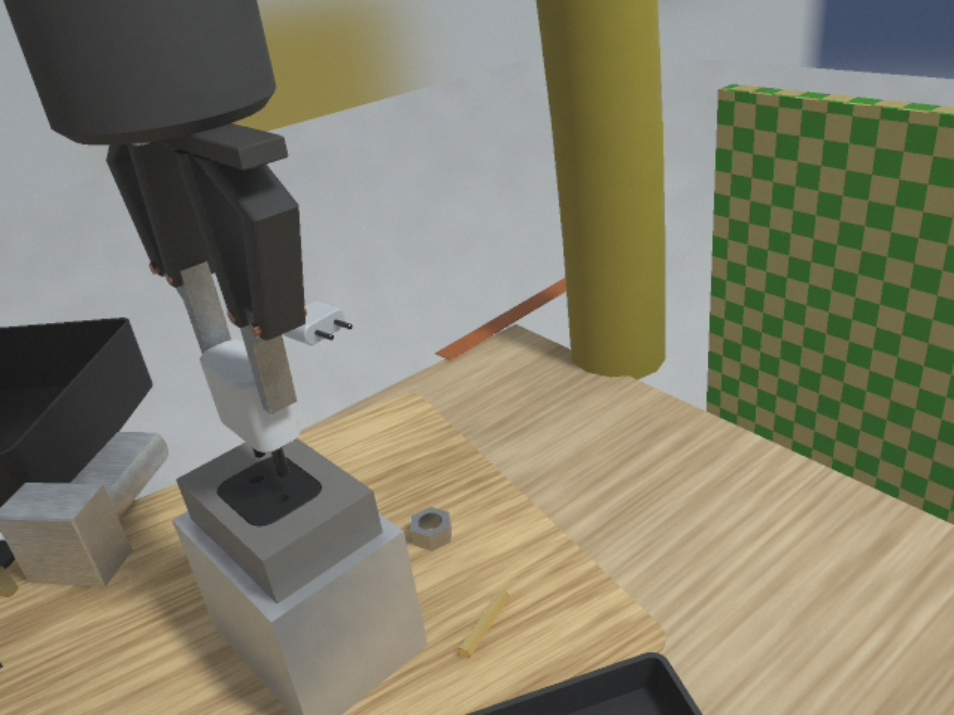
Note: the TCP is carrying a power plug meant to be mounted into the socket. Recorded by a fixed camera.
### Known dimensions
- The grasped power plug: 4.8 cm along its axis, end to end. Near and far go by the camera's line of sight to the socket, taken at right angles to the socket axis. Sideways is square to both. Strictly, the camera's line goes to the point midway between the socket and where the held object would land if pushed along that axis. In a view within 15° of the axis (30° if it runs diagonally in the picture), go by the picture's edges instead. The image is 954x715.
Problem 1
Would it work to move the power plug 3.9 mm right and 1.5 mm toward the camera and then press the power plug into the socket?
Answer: No. That move goes the wrong way. Shift the power plug 3.9 mm left and 1.5 mm toward the camera. Then guide it straight in.
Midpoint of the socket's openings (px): (268, 488)
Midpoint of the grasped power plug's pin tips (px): (272, 464)
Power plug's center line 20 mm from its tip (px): (258, 422)
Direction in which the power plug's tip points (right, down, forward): [0.13, 0.86, 0.50]
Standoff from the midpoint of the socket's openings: 9.5 mm
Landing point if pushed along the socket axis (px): (278, 483)
